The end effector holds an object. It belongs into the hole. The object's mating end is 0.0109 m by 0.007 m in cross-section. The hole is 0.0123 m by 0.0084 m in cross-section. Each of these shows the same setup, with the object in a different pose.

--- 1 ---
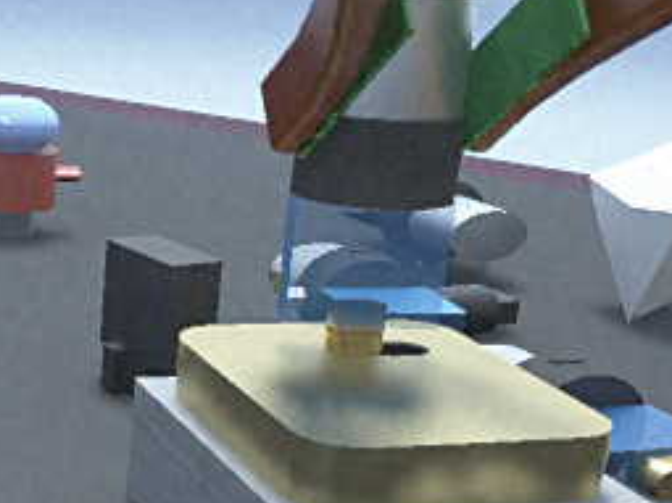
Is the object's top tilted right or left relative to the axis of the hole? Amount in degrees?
0.0 degrees
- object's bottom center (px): [352, 350]
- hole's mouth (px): [395, 348]
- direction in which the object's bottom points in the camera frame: [-0.04, 0.93, 0.37]

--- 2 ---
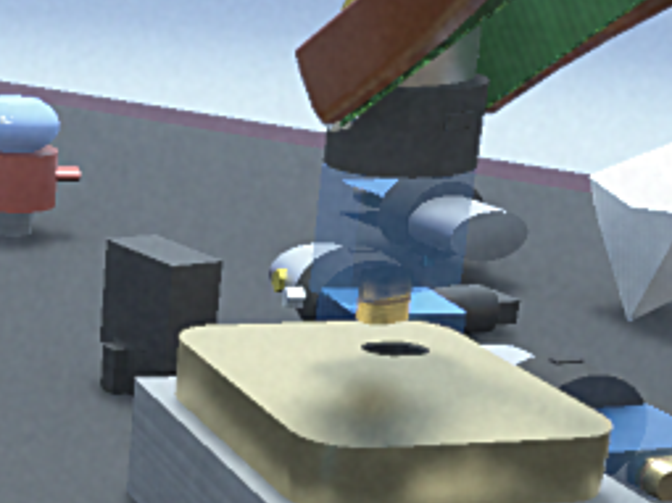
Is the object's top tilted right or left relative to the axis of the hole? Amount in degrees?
left, 0.8 degrees
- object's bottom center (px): [381, 318]
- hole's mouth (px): [395, 348]
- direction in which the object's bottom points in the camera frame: [-0.02, 0.92, 0.40]

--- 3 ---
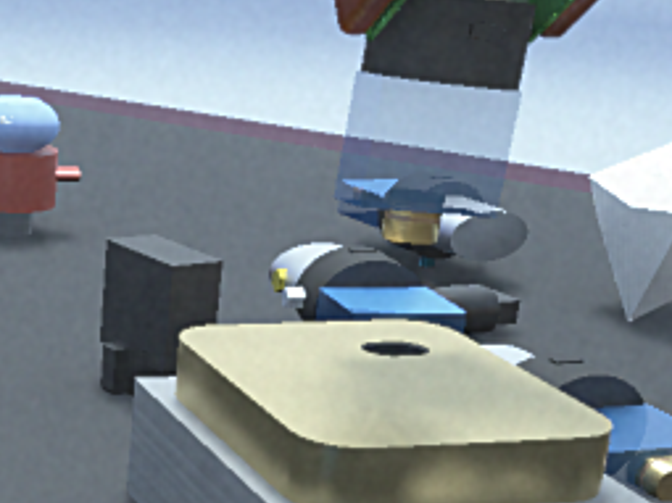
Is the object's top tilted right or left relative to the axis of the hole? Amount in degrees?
right, 3.1 degrees
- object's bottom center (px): [408, 240]
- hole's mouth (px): [395, 348]
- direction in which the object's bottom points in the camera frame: [-0.12, 0.94, 0.31]

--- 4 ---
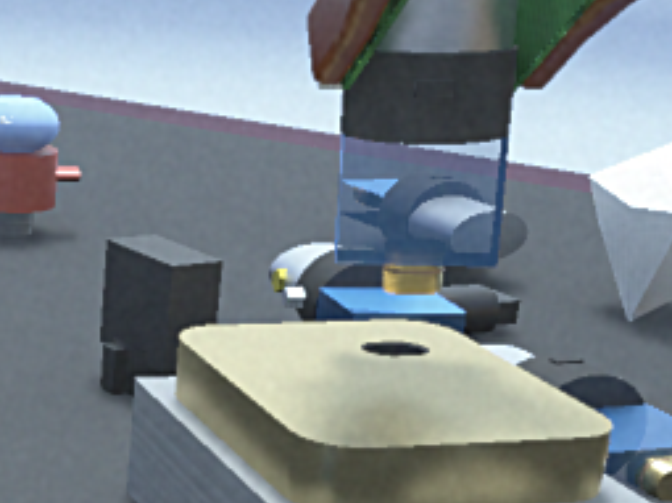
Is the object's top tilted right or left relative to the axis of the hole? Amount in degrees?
left, 3.3 degrees
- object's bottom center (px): [411, 290]
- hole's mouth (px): [395, 348]
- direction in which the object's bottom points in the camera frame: [0.02, 0.92, 0.39]
